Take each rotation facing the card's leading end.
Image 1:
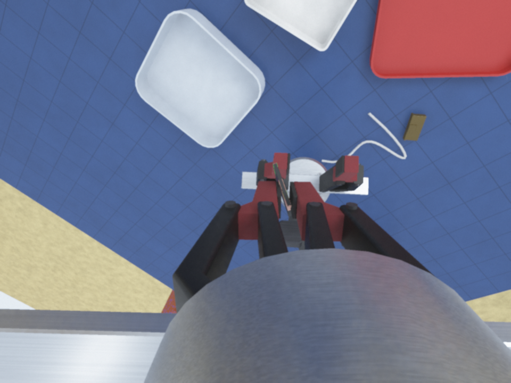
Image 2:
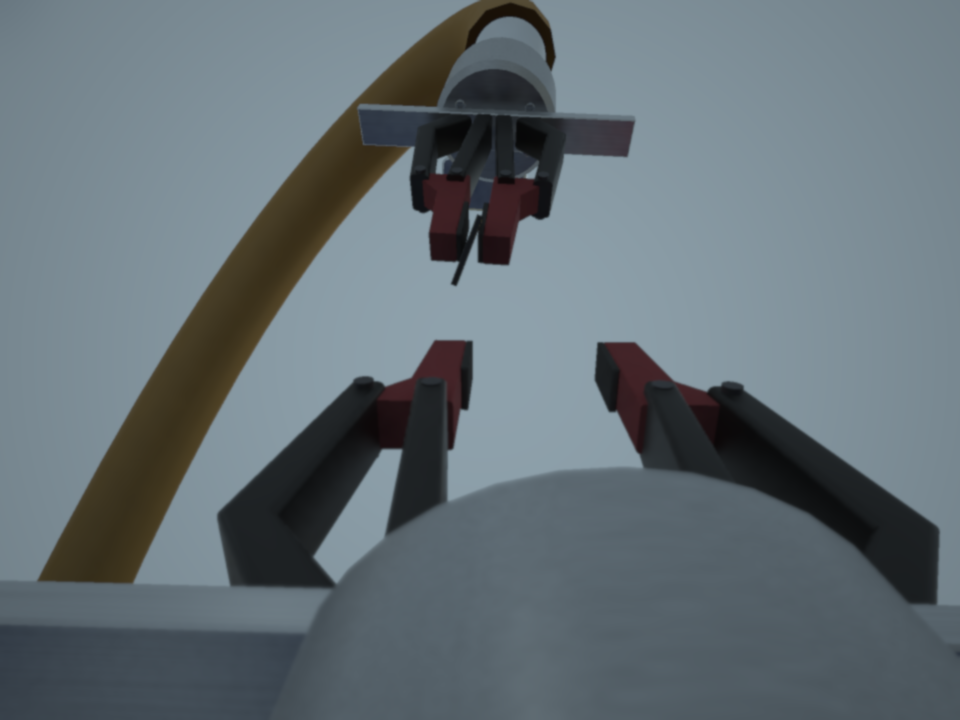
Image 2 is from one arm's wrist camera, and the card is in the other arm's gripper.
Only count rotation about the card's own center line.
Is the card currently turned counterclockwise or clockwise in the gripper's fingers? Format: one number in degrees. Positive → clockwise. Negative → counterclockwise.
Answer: +18
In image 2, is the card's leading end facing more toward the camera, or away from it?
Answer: toward
